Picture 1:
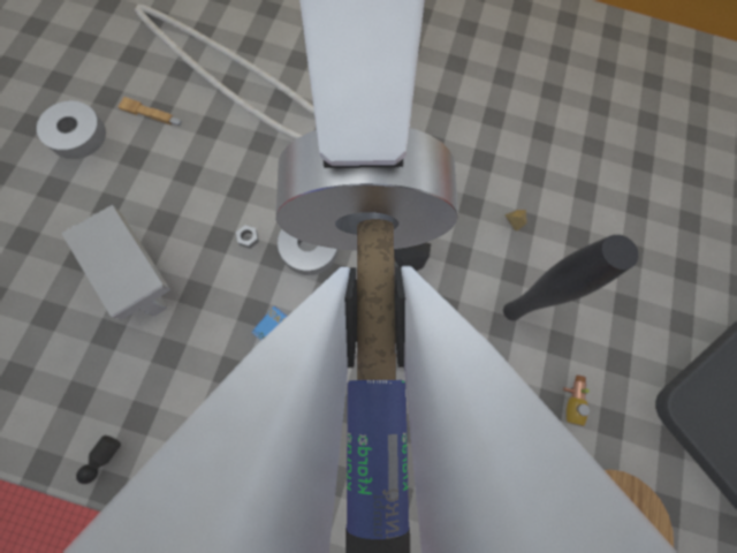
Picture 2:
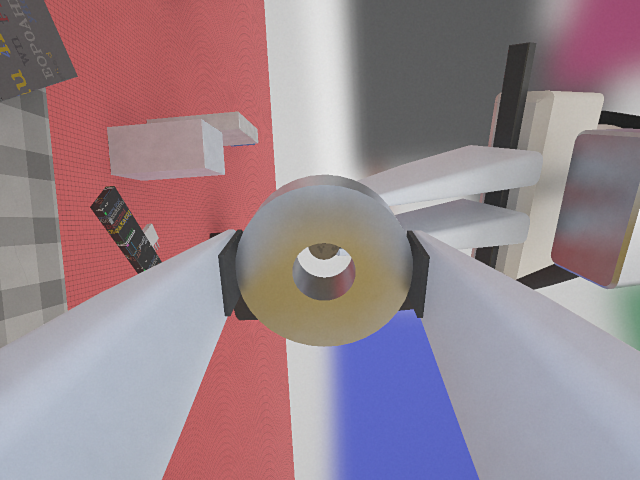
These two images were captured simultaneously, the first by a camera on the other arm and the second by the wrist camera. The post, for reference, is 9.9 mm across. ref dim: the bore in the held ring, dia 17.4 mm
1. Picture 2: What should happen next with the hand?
It's lined up and straight, so slide it straight on.
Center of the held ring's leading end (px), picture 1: [367, 224]
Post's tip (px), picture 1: [375, 225]
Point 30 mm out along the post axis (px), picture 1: [374, 127]
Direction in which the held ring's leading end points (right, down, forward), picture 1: [0.01, 0.97, -0.22]
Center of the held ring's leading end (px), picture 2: [324, 252]
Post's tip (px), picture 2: [323, 245]
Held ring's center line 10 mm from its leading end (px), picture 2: [324, 265]
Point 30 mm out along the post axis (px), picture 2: [322, 290]
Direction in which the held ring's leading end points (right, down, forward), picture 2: [0.01, -0.36, 0.93]
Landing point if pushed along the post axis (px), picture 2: [324, 251]
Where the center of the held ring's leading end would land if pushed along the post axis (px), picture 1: [367, 225]
